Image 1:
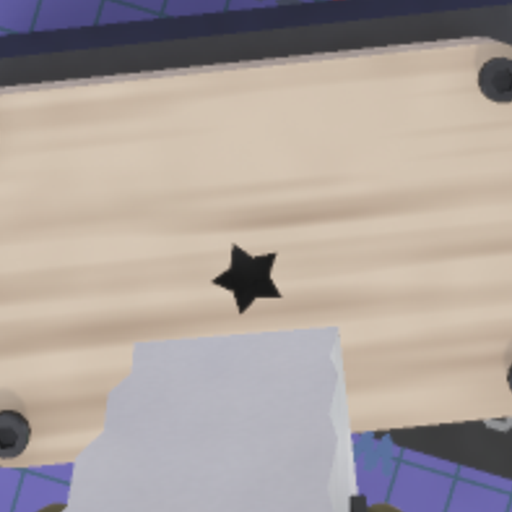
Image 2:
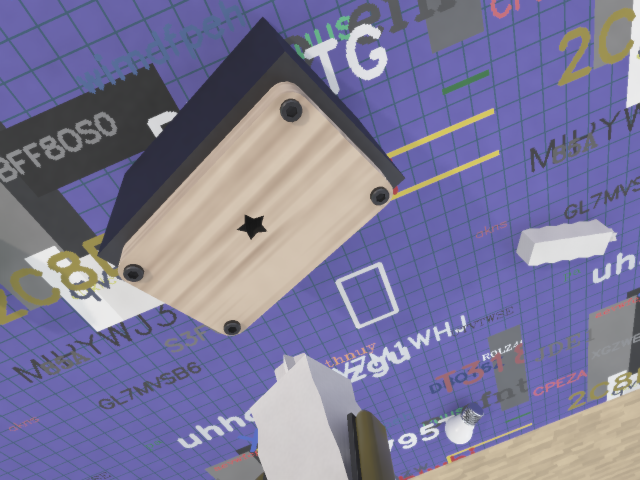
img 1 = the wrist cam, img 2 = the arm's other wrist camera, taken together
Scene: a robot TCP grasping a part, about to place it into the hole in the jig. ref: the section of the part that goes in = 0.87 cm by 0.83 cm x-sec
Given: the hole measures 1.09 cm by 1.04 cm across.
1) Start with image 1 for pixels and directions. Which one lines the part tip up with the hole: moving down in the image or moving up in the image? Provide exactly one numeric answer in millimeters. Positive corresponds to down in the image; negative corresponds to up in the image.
+6.3
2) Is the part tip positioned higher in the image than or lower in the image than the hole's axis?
Higher
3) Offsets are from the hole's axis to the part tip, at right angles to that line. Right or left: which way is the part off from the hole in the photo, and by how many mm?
Left, 1.0 mm
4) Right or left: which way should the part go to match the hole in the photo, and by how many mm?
Right, 1.0 mm
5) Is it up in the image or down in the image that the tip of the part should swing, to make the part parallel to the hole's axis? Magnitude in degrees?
1° down
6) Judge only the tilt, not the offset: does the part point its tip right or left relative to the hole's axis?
Right
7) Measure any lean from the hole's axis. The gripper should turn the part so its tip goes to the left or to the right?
So the tip goes to the left.
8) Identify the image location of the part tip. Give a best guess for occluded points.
(253, 379)
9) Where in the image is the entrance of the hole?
(248, 277)
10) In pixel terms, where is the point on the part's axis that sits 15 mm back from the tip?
(240, 445)
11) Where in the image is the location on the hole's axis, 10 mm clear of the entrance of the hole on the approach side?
(250, 297)
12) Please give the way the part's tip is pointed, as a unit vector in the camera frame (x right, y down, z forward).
[0.10, -0.04, 0.99]
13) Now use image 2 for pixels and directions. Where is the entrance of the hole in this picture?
(252, 226)
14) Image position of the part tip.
(291, 364)
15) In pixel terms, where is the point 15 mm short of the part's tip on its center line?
(307, 412)
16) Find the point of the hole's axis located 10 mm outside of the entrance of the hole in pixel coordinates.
(255, 242)
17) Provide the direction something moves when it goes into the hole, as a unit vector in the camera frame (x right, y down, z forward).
[-0.20, -0.56, 0.81]
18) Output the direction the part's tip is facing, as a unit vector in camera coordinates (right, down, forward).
[-0.27, -0.49, 0.83]
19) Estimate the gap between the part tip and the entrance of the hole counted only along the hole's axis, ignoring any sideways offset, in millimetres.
58.7
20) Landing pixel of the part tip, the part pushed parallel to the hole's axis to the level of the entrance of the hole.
(266, 235)
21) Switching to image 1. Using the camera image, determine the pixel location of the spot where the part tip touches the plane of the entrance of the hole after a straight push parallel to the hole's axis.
(241, 235)
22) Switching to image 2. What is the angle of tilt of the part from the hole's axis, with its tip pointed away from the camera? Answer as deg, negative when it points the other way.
+4
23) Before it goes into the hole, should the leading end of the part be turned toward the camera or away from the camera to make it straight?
toward
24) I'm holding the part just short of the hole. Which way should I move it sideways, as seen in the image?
Left.
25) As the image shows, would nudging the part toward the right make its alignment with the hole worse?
Yes
